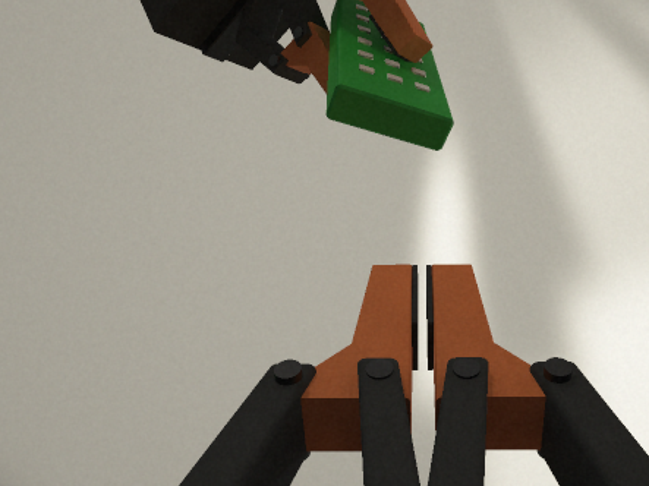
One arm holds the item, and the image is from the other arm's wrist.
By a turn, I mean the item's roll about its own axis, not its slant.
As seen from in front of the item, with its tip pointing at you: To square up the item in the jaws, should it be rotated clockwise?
Yes
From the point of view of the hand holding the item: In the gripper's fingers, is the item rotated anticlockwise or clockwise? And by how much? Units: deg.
23° clockwise
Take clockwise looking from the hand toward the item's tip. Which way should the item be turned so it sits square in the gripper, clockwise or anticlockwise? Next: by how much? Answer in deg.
23° anticlockwise
